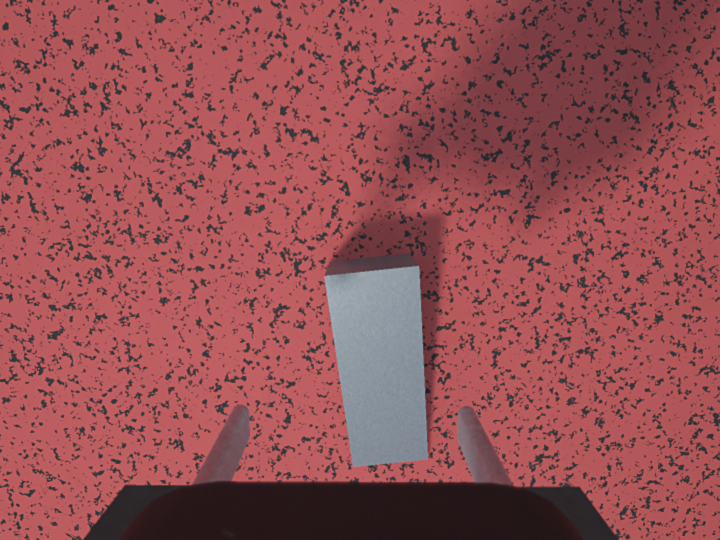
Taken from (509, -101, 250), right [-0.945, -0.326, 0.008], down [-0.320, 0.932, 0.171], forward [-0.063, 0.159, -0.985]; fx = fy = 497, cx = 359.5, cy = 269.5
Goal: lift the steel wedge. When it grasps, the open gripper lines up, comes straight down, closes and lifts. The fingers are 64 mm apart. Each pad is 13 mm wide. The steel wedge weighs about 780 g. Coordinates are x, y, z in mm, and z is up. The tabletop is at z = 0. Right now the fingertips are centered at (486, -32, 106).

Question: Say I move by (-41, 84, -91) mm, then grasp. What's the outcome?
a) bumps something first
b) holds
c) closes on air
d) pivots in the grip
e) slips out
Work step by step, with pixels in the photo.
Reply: Open fingertips: (314, 505) and (437, 506)
Their height above the table: 15 mm
Way in: clear.
Between the pads: nothing. They close 44 mm to the side of it.
Answer: c
